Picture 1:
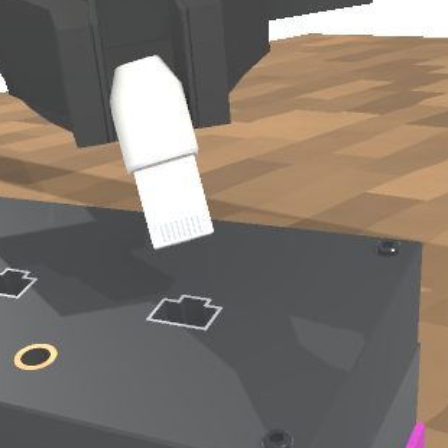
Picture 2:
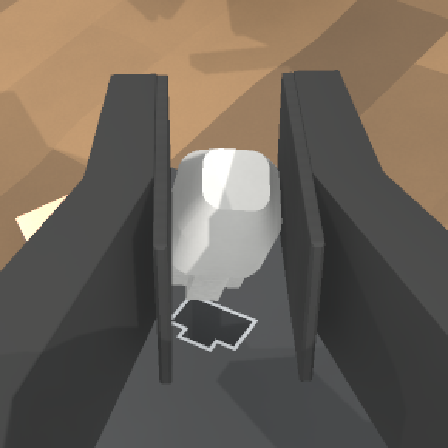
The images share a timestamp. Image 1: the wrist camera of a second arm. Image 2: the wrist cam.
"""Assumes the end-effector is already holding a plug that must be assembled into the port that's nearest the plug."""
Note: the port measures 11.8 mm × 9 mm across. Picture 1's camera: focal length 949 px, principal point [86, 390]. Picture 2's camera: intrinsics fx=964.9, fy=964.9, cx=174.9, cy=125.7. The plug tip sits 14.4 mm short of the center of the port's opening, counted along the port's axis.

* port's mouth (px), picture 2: [212, 321]
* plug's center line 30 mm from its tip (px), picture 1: [142, 86]
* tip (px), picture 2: [202, 266]
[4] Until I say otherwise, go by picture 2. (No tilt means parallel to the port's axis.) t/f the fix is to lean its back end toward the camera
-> false
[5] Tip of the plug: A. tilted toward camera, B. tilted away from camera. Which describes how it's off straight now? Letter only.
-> B
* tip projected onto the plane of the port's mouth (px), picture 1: [191, 304]
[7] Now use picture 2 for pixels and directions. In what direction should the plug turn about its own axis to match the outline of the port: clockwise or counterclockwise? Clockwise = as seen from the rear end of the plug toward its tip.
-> clockwise
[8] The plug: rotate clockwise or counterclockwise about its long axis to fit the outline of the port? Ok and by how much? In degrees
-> clockwise, 31°
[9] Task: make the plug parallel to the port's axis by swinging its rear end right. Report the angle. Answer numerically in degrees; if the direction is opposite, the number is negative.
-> -7
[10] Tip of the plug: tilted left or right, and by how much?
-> Left by 7°
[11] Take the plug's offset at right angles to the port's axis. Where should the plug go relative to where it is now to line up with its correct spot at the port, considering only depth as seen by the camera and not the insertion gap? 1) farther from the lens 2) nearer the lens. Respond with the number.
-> 1
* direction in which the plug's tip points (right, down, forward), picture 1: [0.27, 0.96, 0.09]
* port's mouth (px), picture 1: [184, 313]
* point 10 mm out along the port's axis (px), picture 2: [212, 275]
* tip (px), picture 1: [183, 241]
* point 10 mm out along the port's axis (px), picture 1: [178, 270]
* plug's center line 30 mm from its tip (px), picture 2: [231, 191]
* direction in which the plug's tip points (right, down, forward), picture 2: [-0.10, 0.45, 0.89]
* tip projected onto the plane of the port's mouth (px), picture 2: [201, 334]
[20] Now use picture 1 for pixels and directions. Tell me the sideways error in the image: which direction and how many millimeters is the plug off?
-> Right, 1.7 mm
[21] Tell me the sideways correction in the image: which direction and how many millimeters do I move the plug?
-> Left, 1.7 mm
